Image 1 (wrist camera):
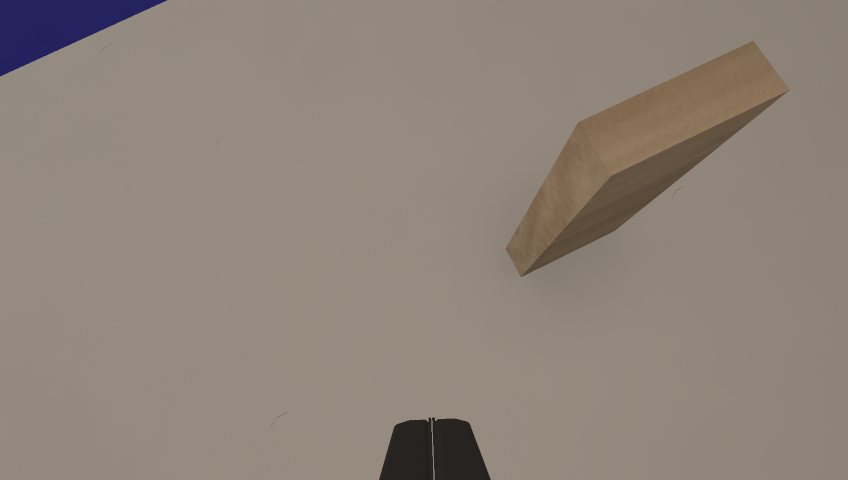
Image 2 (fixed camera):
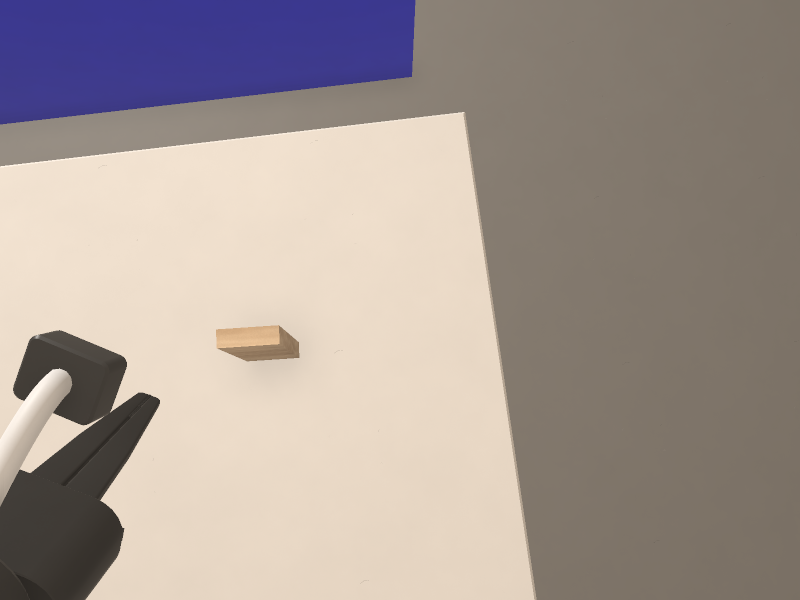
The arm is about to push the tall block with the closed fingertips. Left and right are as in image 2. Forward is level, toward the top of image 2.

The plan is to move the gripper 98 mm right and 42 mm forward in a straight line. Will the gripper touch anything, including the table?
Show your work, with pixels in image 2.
Path of the gripper's tip: (150, 397) to (295, 336)
Height above the table: 79 mm to 79 mm
After 72 mm, a finger hits the tall block at (237, 350).
Answer: Yes.
